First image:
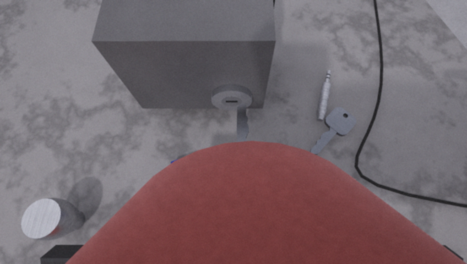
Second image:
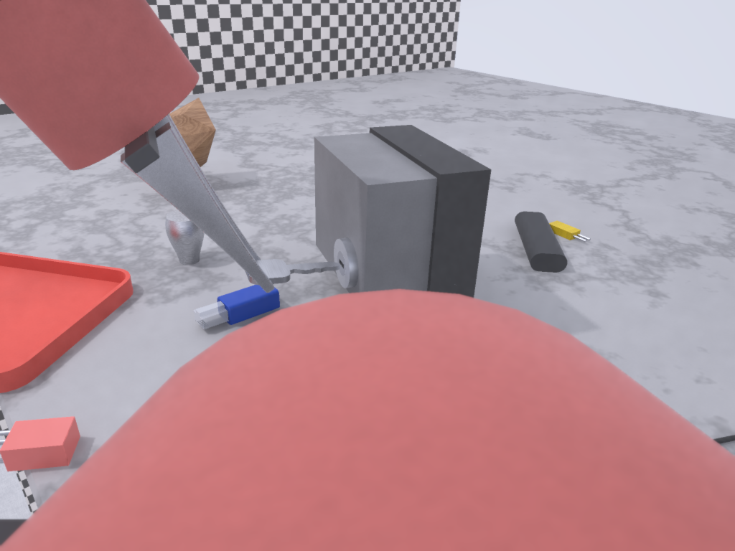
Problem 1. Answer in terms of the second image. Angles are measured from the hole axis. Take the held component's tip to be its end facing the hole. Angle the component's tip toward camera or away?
toward

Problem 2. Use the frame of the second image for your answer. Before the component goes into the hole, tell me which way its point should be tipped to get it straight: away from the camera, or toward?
Toward

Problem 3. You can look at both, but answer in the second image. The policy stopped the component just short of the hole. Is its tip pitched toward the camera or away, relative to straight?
Its tip is pitched away from the camera.

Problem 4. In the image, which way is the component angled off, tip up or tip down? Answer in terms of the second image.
Tip down

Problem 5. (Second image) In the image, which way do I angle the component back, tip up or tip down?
Tip up

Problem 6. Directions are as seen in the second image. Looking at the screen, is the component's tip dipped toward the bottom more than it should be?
Yes

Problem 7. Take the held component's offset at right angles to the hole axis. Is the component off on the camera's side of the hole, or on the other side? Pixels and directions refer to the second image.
the camera's side

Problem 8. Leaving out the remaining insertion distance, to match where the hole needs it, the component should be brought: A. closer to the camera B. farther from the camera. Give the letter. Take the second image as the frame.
B

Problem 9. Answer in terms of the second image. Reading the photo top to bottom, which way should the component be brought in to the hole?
Toward the top
